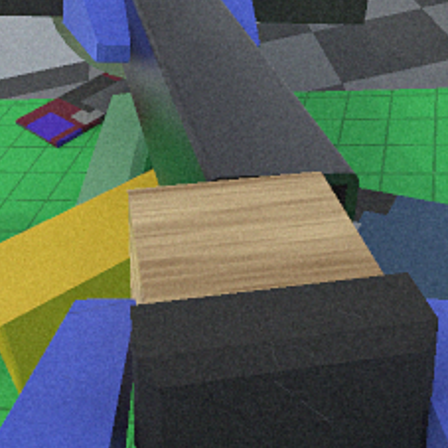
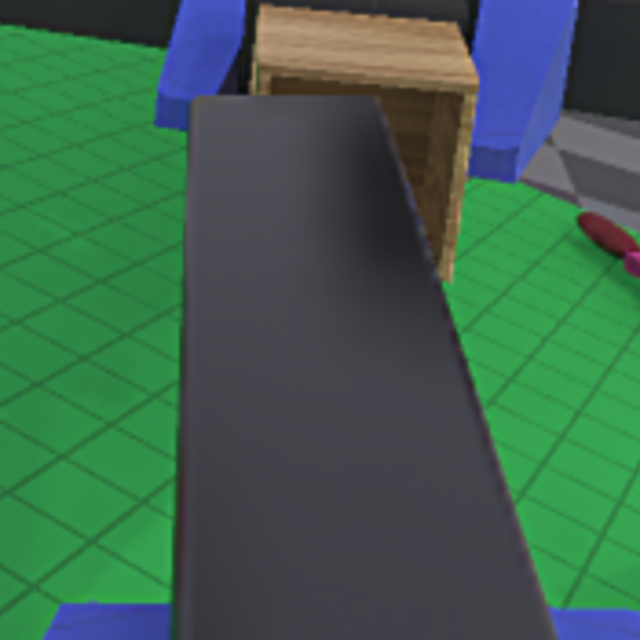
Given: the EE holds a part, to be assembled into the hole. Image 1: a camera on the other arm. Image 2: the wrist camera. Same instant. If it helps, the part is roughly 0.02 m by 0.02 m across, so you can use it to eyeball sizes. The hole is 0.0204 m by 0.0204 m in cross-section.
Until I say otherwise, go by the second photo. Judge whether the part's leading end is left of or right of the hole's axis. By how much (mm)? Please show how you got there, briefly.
Tip at (284, 185), hole at (356, 174)
Gap along the axis ≈ 3.4 mm
Pushed straight in, it lands at (284, 173)
Its miss has a component of 71.6 px left
Scale that way ≈ 9.45 px/mm
Offset = 71.6 / 9.45 = 7.6 mm
So: 7.6 mm left

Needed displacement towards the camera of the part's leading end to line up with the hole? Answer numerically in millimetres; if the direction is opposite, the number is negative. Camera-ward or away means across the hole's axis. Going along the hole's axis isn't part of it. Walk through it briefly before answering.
The second photo: tip at (284, 185), hole at (356, 174)
The first photo: tip at (278, 245), hole at (225, 263)
Let g be the gap along the axis, d the offset away from the second photo's camera, and s the offset to the right in the second photo
s ≈ -7.6 mm
In the second photo it looks 0.1 mm out along the axis: 0.38 g + 0.92 d + 0.06 s = 0.1
In the first photo it looks 0.0 mm out along the axis: 0.6 g - 0.72 d + 0.36 s = 0.0
Solving: g = 3.5 mm, d = -0.9 mm
So: -0.9

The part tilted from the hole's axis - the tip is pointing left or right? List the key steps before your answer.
Tip at (284, 185)
50 mm back along its center line: (319, 457)
If it were straight, that would be at (292, 455)
The difference has a component of 26.5 px right
At about 13.91 px/mm, that's 26.5 / 13.91 = 1.9 mm
Its tail end leans asin(1.9 / 50) = 2° that way, so its tip points left
So: left

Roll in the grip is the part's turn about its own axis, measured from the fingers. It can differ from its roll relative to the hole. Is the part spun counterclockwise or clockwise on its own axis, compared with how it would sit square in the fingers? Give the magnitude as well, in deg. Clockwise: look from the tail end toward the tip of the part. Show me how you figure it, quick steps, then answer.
Across its tip, its midline runs from (188, 186) to (381, 185)
Square in the fingers, that would run from (188, 186) to (381, 185)
So it's rolled about 0°
So: 0 degrees

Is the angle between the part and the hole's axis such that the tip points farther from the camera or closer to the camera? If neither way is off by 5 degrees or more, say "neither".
neither

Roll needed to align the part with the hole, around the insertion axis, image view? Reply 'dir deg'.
cw 5

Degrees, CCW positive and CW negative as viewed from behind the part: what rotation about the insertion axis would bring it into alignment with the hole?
-5°
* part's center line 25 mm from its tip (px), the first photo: (231, 153)
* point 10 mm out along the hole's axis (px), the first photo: (210, 218)
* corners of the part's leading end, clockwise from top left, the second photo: (187, 95), (383, 94), (378, 273), (189, 274)
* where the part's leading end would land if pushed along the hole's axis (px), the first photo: (285, 261)

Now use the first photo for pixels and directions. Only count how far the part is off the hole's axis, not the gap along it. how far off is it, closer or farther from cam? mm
farther, 3.0 mm

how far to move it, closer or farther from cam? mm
closer, 3.0 mm
